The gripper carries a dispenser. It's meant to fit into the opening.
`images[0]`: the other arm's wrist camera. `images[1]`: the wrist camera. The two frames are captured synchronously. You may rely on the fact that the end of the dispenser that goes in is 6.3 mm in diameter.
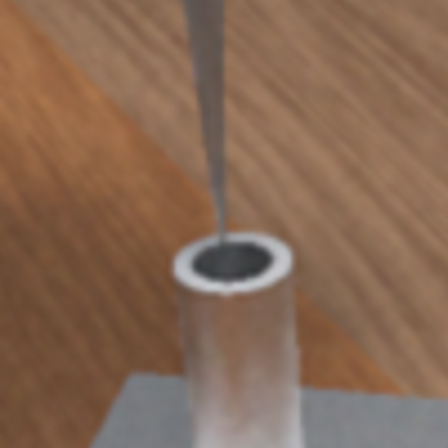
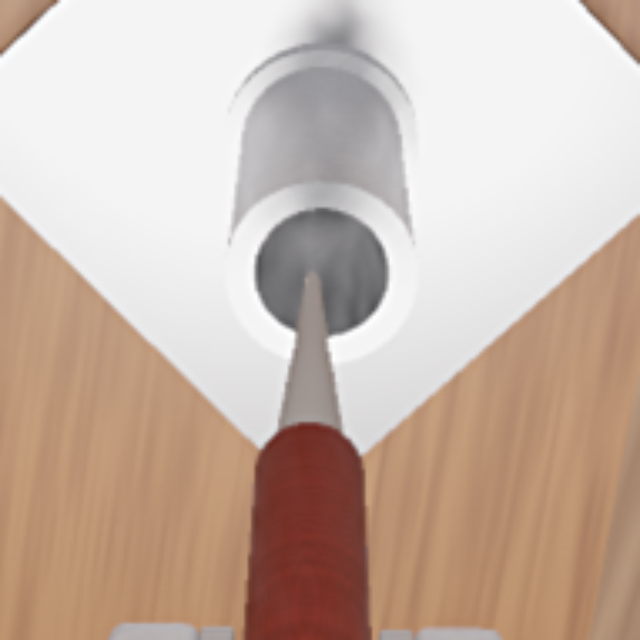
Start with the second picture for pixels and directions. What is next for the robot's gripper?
It's lined up and straight, so guide it straight in.

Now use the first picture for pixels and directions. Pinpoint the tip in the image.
(223, 241)

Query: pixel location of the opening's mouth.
(232, 261)

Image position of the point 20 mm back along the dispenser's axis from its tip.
(213, 128)

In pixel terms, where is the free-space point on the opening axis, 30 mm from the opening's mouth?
(219, 90)

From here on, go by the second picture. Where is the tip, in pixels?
(312, 277)

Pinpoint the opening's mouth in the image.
(321, 273)

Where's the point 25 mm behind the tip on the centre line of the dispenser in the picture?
(310, 378)

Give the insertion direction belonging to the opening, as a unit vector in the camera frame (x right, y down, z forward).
[0.02, -0.21, 0.98]

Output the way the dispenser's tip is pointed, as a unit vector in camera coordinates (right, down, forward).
[0.03, -0.21, 0.98]

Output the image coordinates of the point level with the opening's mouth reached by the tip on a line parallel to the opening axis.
(312, 264)

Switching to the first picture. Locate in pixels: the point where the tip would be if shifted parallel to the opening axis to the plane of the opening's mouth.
(225, 261)
